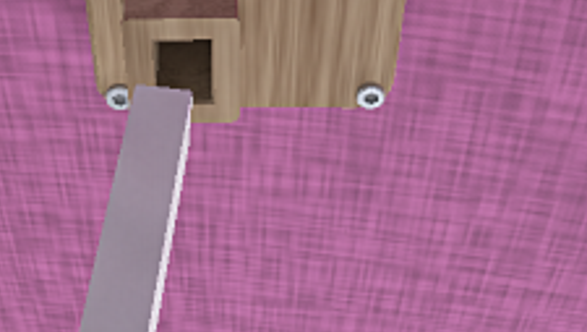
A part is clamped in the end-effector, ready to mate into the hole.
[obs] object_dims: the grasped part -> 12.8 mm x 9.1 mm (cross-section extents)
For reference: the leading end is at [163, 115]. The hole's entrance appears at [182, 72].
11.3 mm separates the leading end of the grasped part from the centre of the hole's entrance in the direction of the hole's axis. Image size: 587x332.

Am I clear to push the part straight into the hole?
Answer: Not yet. Swing the part's tail end 7 degrees right and 5 degrees to the near side, pivoting on its leading end. Roll it 4 degrees counterclockwise, as seen from its tail end. Move the part 3.2 mm right. Then guide it straight in.
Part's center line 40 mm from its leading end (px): [122, 314]
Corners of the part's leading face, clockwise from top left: [135, 84], [192, 91], [188, 144], [135, 138]
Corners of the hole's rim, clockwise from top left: [151, 42], [210, 41], [212, 102], [156, 103]
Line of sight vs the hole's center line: 38 degrees
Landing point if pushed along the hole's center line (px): [164, 73]
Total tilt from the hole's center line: 9 degrees
